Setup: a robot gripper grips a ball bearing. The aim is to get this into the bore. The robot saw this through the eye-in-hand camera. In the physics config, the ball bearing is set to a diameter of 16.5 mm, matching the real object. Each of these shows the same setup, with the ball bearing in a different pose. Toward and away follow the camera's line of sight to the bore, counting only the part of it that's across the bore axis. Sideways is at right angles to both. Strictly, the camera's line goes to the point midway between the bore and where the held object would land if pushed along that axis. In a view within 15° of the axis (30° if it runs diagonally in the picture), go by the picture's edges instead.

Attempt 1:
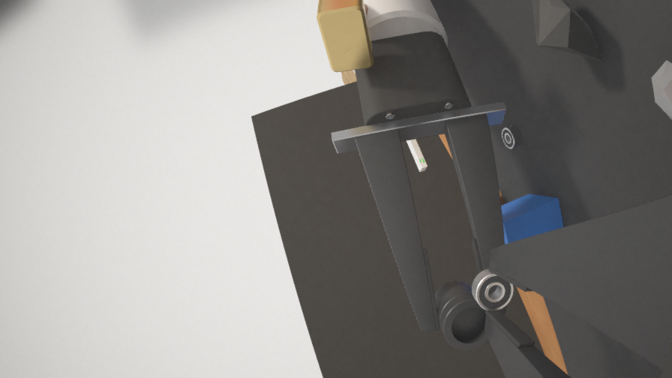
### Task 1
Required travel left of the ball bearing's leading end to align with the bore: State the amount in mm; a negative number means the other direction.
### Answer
7
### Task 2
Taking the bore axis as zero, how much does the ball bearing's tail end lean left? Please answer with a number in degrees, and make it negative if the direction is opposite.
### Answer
0.0

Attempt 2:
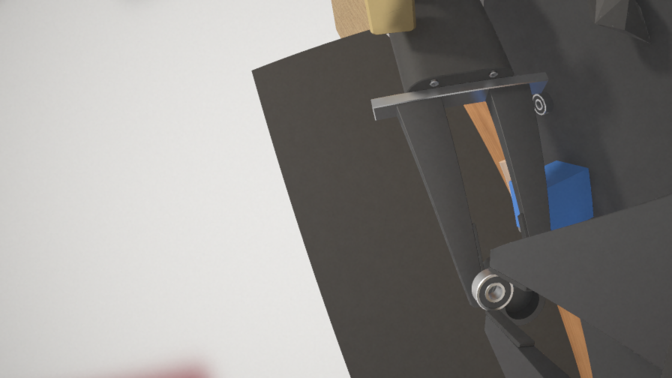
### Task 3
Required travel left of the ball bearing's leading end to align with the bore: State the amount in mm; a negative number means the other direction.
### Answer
-7
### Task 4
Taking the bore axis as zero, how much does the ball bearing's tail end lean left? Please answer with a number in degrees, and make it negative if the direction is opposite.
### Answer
-2.2

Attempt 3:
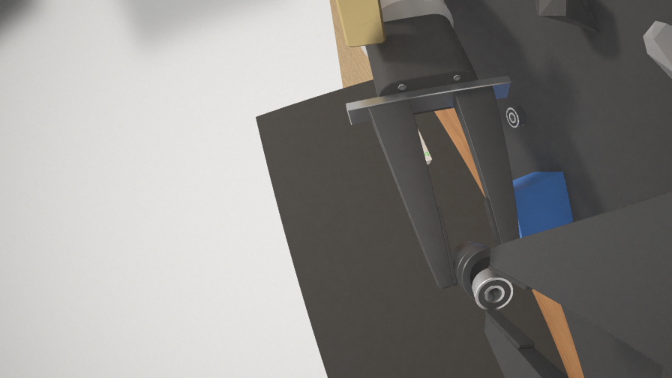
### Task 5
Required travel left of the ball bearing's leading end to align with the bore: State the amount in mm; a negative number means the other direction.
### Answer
0
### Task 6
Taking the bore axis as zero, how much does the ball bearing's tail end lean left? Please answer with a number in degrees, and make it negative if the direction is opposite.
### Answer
2.9

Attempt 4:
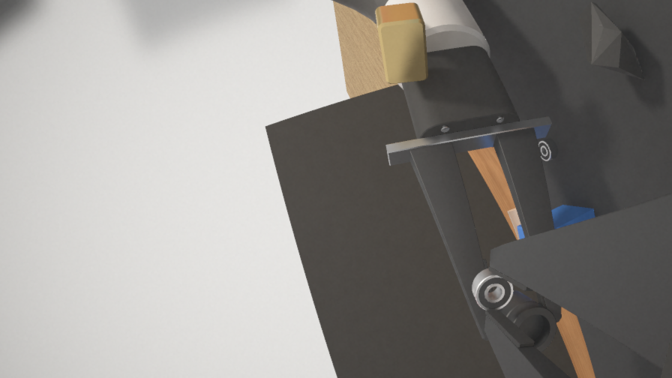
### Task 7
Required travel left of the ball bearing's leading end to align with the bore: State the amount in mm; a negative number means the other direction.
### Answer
-24
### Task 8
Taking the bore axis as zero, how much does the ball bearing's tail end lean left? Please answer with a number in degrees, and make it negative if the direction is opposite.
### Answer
2.0

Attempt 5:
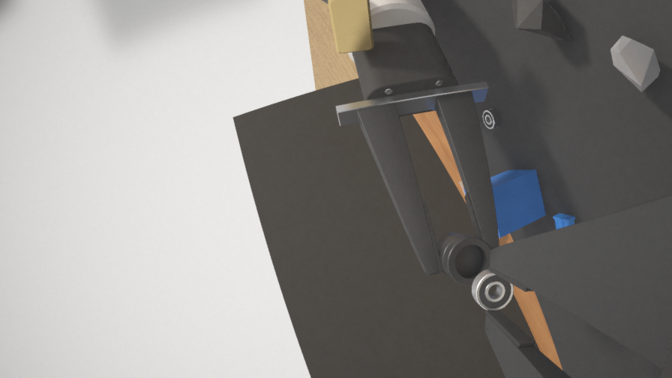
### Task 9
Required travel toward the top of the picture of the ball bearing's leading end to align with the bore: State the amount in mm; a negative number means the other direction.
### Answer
7
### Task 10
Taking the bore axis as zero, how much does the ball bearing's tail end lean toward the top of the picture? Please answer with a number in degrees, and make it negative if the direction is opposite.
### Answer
-2.1

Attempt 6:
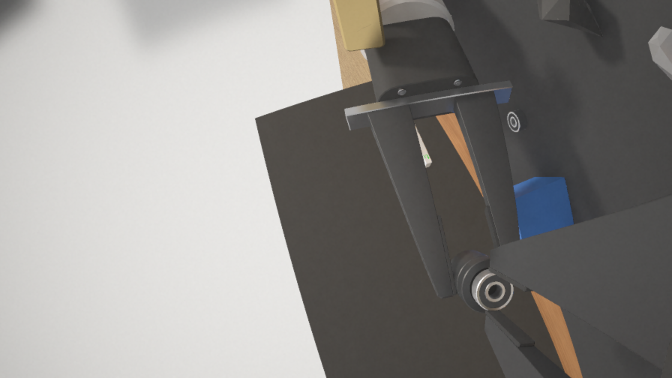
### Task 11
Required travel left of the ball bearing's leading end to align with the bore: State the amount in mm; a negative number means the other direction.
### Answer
0
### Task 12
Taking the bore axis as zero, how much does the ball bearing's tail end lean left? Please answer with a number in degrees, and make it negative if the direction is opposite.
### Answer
0.0
